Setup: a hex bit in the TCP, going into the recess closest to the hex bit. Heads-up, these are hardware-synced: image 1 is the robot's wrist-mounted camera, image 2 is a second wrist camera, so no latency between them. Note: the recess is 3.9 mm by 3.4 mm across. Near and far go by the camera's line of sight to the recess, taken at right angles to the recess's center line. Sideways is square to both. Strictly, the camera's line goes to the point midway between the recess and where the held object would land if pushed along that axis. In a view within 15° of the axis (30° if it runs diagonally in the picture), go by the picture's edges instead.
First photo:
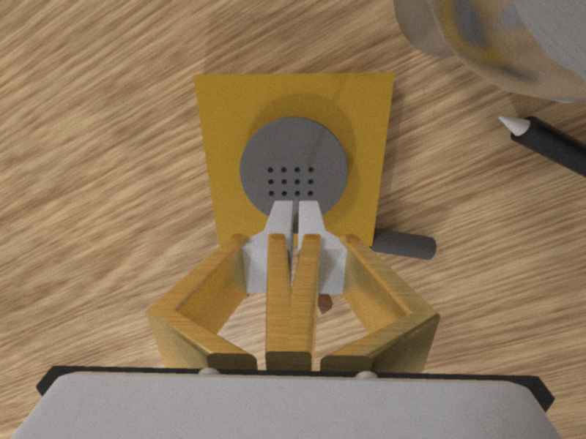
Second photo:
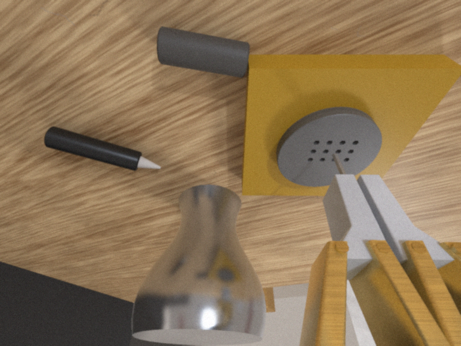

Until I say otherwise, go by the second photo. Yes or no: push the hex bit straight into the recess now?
Yes. It's lined up and straight, so slide it straight in.
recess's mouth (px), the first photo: x=297, y=193
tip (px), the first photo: x=297, y=200
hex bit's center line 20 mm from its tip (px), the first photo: x=296, y=215
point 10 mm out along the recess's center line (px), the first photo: x=297, y=199
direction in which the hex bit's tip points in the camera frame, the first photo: [0.03, -0.47, 0.88]
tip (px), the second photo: x=334, y=154
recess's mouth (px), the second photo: x=329, y=142
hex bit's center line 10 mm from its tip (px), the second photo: x=339, y=166
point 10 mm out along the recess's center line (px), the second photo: x=334, y=153
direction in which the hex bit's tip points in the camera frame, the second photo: [0.01, -0.73, 0.68]
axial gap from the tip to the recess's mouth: 11 mm
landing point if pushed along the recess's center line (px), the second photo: x=329, y=142
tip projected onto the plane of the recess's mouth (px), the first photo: x=297, y=193
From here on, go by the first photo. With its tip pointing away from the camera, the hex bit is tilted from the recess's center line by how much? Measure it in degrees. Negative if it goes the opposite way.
-1
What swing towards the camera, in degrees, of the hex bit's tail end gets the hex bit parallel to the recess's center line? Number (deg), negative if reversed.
+1
